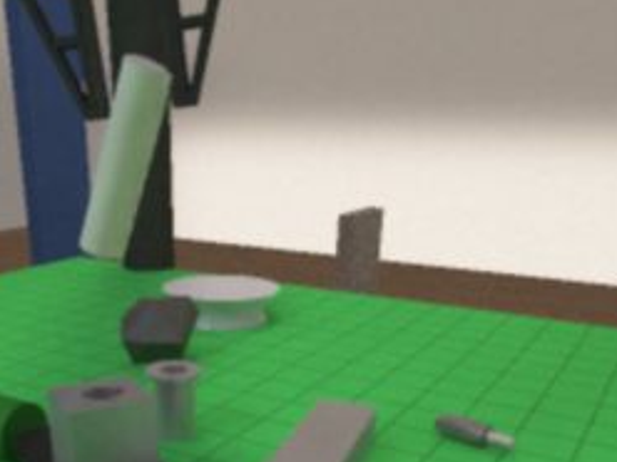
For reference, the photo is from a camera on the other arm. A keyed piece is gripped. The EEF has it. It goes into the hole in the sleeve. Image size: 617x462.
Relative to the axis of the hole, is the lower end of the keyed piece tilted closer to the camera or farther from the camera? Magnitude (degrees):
Farther, 16.3°
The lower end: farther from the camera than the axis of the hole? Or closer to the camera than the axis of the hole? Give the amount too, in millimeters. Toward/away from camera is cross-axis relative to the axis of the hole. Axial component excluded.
Closer, 9 mm
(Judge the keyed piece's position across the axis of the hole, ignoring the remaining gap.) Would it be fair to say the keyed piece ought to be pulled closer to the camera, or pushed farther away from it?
pushed
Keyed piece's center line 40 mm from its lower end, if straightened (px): (87, 77)
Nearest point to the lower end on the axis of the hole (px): (90, 243)
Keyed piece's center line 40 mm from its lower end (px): (138, 92)
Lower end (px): (98, 248)
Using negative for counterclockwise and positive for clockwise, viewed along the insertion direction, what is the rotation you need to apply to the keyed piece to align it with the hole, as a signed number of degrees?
-37.2°
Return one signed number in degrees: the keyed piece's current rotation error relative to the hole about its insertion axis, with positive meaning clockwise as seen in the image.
37.2
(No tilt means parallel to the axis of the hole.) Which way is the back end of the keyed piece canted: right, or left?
It's canted right.
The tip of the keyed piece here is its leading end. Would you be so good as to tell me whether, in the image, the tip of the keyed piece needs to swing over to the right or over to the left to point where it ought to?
It needs to swing 16.6° over to the right.
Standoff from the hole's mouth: 44 mm
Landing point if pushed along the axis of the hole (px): (109, 403)
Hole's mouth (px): (100, 393)
